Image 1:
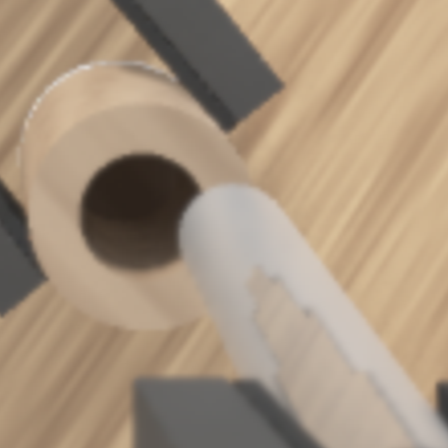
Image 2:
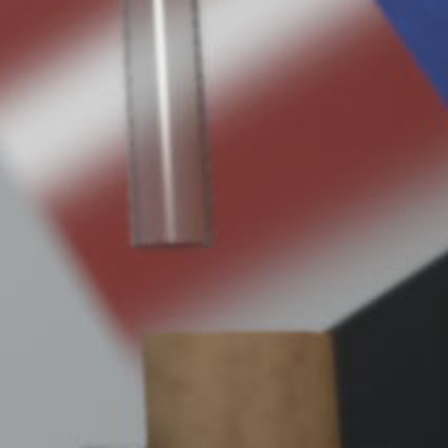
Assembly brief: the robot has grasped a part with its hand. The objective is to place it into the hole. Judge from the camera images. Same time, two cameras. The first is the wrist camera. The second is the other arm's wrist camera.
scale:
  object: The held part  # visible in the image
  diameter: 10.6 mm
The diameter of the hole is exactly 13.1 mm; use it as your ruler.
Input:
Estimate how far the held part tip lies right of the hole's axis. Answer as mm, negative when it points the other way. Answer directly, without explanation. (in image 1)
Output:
+8
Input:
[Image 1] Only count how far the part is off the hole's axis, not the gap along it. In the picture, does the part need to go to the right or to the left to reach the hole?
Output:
It needs to go to the left.
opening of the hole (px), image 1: (143, 216)
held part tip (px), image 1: (235, 239)
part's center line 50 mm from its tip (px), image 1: (322, 383)
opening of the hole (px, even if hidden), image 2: (234, 334)
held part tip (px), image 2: (172, 246)
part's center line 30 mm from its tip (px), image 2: (160, 31)
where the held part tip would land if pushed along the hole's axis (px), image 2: (177, 335)
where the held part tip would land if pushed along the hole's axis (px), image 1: (220, 214)
